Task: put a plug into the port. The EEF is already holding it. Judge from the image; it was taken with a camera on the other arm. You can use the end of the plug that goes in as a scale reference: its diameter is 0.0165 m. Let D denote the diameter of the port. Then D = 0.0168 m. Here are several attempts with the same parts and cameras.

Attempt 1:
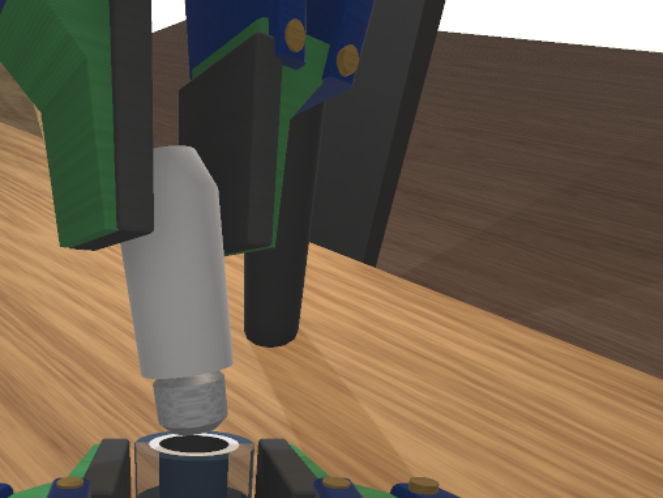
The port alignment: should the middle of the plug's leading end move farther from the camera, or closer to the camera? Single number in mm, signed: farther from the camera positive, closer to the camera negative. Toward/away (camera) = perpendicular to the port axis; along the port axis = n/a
0.0

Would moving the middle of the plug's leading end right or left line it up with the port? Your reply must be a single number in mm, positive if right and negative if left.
0.0

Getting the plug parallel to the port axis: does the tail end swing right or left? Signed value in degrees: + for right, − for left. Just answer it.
8

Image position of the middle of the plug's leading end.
(194, 427)

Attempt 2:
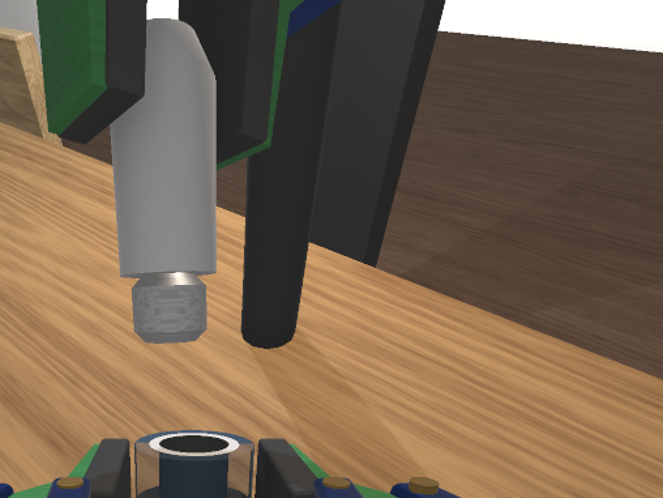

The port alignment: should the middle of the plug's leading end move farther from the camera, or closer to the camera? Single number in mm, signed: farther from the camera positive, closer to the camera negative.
-1.7

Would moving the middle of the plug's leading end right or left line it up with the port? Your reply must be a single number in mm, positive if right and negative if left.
5.6

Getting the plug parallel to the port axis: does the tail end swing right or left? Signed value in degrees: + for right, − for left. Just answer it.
2

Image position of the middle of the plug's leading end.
(170, 341)

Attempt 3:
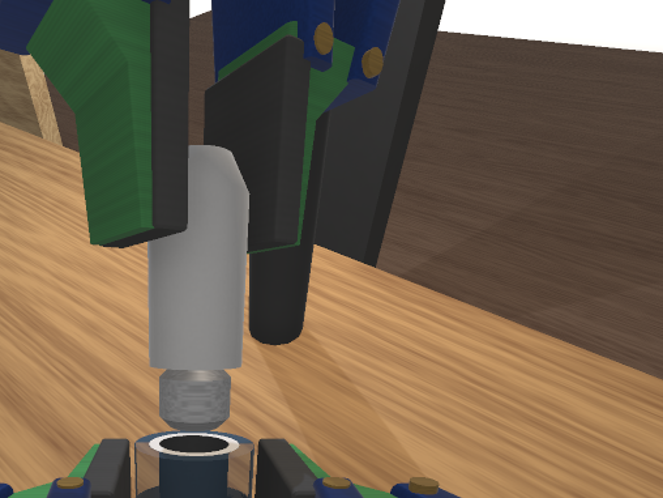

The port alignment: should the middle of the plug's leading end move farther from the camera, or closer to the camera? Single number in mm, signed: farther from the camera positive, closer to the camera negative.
-0.1

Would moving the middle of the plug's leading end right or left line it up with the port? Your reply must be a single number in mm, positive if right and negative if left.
0.0

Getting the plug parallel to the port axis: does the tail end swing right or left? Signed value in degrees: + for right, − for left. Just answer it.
0

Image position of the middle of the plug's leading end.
(194, 425)

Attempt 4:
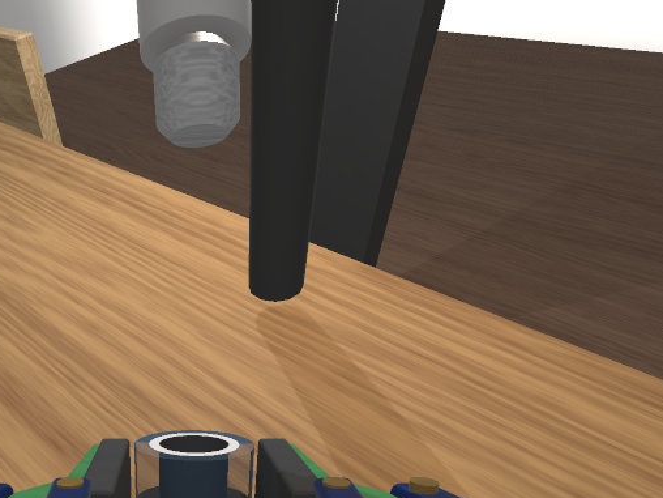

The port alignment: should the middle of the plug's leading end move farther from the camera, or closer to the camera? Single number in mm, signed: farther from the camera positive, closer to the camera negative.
-0.1

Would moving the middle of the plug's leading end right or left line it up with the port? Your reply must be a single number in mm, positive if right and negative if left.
0.0

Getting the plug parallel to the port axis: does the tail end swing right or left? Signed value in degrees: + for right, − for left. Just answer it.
4

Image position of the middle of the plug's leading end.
(198, 136)

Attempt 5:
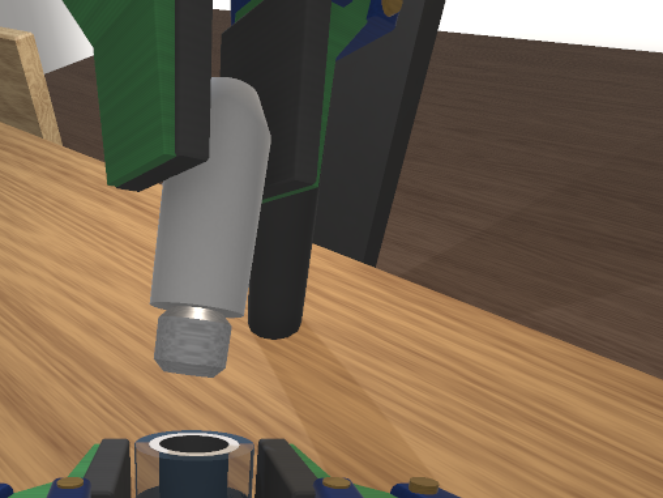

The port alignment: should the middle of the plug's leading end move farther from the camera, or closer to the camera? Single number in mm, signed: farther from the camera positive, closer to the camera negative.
0.4

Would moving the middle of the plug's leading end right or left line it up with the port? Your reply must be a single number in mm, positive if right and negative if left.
1.6

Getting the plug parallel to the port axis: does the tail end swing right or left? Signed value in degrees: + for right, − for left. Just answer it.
-7

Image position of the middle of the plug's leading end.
(188, 374)

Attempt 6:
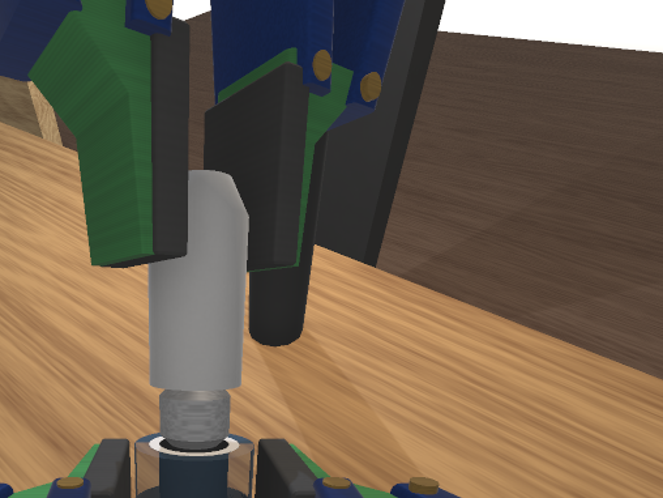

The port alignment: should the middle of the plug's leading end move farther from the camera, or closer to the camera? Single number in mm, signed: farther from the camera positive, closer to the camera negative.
0.1

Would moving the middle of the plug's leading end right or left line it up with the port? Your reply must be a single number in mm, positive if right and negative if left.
0.0

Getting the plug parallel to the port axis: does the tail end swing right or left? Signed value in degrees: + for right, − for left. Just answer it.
0

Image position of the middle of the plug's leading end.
(194, 443)

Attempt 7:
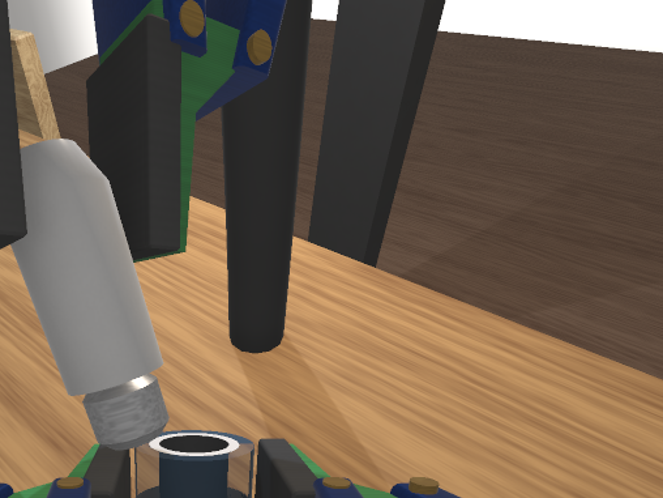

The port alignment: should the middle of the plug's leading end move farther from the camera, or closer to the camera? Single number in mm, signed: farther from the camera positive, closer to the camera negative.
8.7

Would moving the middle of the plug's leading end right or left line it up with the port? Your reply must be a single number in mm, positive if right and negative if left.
13.2

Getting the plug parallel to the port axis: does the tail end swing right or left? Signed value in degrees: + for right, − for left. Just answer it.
17

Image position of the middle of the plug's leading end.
(136, 439)
